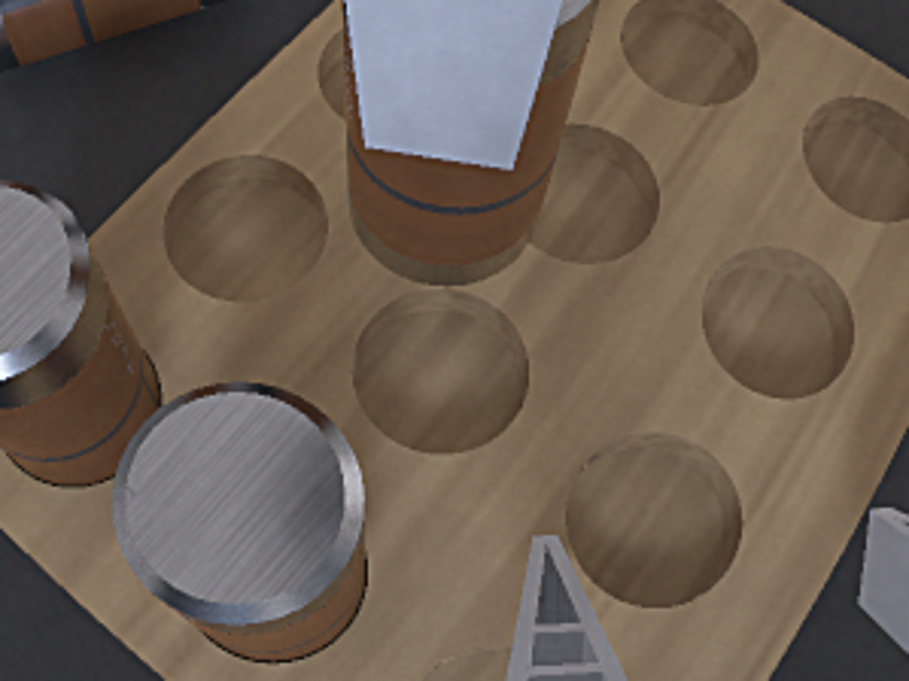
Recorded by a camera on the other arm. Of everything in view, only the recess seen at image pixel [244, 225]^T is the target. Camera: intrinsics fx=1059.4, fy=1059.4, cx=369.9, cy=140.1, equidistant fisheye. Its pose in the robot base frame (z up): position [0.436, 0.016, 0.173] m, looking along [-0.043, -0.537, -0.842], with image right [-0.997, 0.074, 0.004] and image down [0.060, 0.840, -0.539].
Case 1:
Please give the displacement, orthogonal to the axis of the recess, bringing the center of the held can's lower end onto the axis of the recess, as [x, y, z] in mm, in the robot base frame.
[31.7, -12.8, 0.0]
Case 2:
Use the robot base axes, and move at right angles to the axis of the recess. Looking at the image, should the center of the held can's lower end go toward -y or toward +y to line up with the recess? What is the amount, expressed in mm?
12.8 mm -y
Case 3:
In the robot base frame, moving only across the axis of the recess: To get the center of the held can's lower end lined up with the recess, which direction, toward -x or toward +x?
+x
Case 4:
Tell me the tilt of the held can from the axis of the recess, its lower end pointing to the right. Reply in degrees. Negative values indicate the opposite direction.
0
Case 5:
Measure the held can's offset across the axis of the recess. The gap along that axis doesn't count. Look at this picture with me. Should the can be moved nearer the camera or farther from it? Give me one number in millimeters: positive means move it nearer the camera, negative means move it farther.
-12.4 mm
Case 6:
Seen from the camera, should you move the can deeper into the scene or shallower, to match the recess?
Deeper
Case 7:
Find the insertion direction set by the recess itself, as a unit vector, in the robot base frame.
[0.00, 0.00, -1.00]
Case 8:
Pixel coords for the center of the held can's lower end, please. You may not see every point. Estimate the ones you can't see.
[443, 206]
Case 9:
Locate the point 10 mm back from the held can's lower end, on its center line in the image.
[447, 171]
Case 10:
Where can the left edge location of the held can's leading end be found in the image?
[362, 210]
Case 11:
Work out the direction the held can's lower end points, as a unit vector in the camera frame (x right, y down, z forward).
[0.00, 0.54, 0.84]
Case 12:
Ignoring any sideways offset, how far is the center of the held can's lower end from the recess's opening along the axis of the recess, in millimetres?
26.0 mm
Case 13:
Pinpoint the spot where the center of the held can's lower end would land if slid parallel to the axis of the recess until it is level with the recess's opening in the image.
[433, 280]
